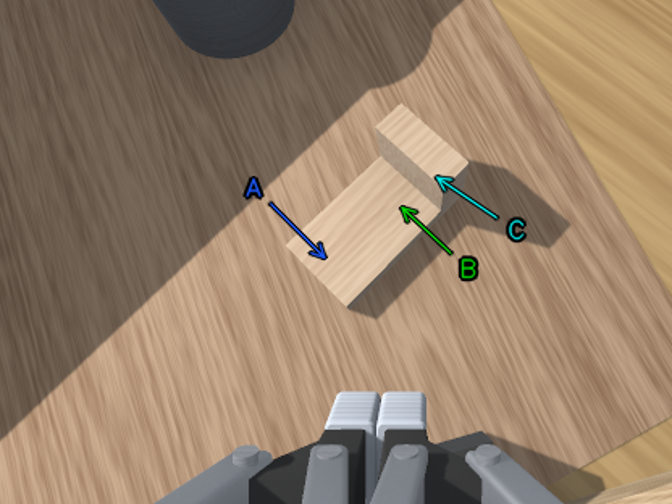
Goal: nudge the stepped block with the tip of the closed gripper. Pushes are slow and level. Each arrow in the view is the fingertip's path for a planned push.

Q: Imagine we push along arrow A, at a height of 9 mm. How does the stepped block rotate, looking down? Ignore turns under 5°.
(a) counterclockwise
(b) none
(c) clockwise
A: a
